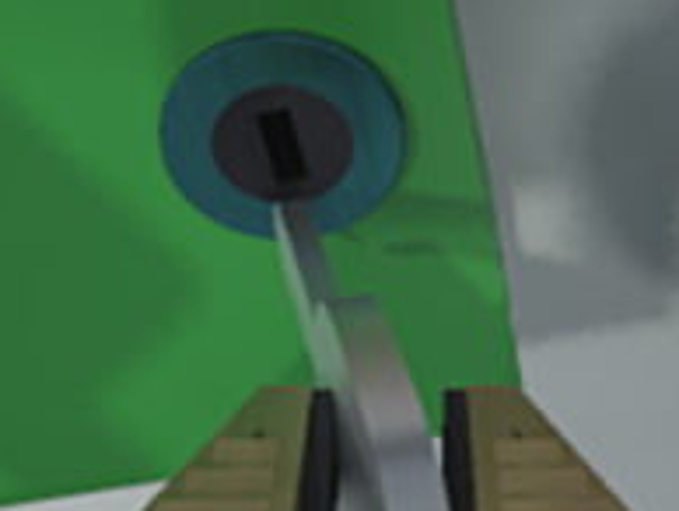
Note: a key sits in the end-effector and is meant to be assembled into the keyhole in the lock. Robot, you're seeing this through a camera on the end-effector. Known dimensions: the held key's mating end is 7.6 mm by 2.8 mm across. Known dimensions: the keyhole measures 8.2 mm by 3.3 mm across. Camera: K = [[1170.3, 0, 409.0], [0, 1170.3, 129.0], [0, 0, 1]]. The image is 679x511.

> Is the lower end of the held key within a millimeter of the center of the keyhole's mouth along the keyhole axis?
yes
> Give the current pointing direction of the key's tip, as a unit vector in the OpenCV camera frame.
[-0.27, -0.51, 0.82]
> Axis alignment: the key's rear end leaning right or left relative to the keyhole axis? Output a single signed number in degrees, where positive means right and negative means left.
14
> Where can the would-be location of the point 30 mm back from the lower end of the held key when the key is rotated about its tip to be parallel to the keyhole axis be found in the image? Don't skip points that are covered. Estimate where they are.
(267, 451)
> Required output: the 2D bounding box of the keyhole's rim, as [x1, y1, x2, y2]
[254, 107, 310, 183]
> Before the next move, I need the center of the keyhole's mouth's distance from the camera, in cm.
11.2 cm
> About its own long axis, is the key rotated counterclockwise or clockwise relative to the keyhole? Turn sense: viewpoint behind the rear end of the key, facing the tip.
clockwise
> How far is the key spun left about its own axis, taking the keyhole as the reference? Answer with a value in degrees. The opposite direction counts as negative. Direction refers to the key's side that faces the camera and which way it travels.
-11
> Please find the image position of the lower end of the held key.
(288, 215)
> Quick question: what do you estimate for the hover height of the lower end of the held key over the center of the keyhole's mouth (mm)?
0.5 mm
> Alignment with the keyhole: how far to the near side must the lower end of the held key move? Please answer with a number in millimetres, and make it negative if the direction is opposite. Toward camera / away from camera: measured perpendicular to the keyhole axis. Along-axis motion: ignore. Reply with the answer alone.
7.8
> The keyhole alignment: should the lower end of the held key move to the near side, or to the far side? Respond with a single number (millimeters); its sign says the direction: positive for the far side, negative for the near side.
-7.8
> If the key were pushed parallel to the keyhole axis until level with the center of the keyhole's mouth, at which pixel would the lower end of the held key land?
(288, 212)
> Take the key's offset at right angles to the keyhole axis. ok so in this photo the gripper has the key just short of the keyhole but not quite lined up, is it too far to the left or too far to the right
too far to the right
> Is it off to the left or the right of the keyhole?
right
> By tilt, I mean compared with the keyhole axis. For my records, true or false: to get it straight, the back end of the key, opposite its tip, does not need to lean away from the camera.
False
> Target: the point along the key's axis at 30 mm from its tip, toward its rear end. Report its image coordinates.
(360, 436)
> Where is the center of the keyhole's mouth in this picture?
(282, 146)
